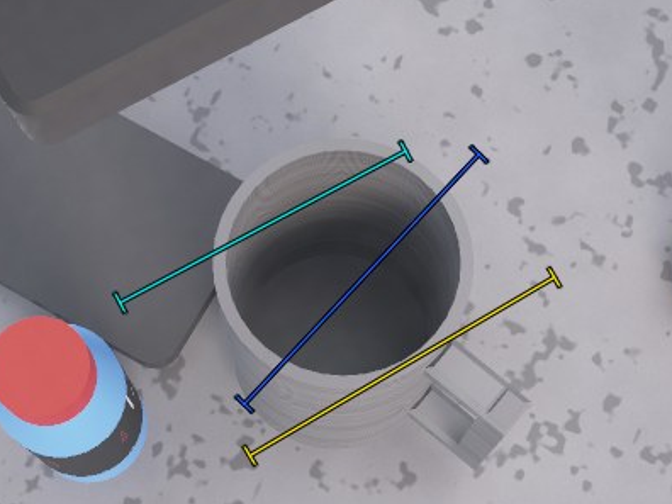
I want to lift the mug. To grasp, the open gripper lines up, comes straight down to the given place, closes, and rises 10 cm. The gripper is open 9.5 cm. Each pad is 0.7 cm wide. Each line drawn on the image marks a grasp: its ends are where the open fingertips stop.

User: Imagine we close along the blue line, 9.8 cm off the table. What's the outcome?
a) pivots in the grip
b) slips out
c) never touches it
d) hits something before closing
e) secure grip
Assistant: e
